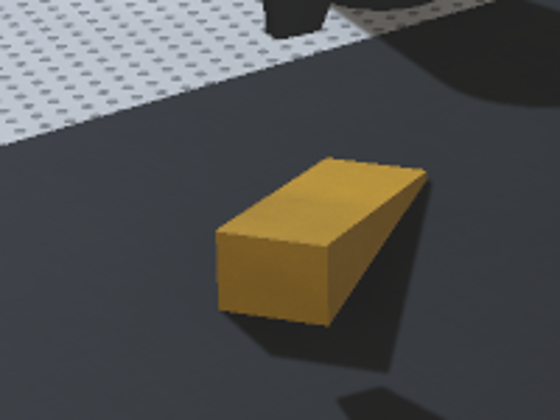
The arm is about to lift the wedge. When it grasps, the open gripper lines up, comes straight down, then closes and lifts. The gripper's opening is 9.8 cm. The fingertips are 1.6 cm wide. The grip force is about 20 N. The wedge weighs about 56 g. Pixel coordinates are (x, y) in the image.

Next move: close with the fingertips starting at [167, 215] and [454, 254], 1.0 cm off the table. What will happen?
It's held firmly, and lifts cleanly.
